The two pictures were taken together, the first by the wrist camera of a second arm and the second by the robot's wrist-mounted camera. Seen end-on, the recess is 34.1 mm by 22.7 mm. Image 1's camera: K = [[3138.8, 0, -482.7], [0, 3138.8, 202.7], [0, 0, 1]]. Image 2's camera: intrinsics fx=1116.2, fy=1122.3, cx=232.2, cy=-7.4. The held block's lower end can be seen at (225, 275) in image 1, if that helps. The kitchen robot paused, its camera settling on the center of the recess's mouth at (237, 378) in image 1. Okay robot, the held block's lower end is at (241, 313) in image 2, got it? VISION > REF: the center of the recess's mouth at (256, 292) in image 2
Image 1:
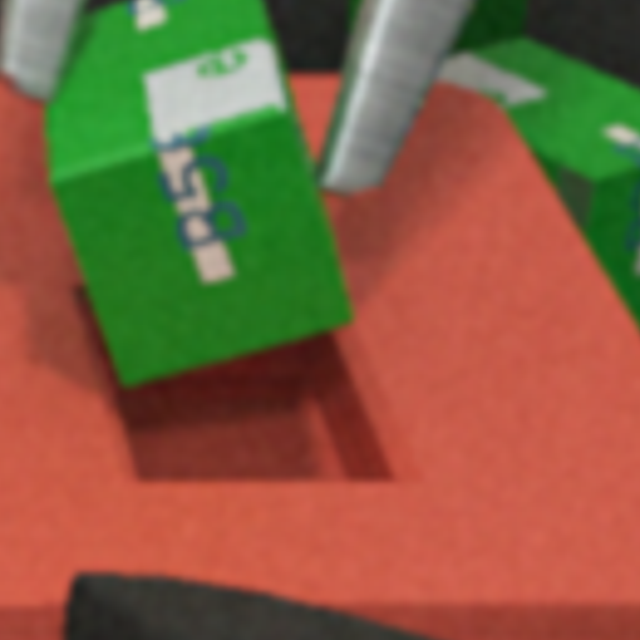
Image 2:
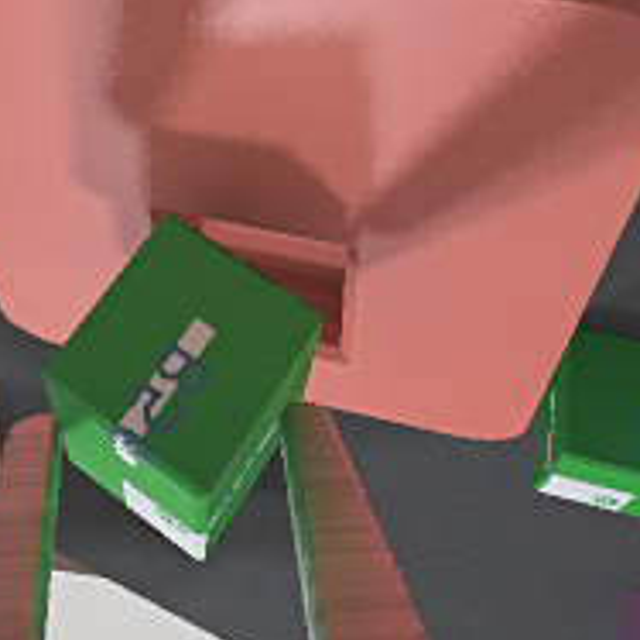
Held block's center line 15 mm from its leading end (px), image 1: (178, 140)
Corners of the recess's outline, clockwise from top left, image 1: (89, 294), (324, 292), (401, 472), (140, 473)
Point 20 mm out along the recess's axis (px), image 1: (253, 184)
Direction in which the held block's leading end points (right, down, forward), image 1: [0.37, 0.85, 0.38]
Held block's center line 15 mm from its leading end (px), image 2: (169, 416)
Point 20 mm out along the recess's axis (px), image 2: (219, 445)
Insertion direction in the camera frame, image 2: [0.24, -0.77, 0.60]
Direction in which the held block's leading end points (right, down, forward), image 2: [0.57, -0.65, 0.50]
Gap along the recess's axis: 6.5 mm
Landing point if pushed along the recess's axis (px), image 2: (253, 265)
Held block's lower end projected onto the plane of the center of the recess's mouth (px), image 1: (220, 336)
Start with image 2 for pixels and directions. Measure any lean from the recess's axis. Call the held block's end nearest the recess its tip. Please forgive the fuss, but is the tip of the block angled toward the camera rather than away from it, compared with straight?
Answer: Yes
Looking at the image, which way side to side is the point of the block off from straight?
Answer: Right
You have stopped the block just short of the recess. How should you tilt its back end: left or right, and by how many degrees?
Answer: Right, 20.6°
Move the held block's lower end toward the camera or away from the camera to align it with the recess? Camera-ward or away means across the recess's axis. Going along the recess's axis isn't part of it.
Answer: Away
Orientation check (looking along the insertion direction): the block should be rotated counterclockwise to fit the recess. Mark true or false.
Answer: True
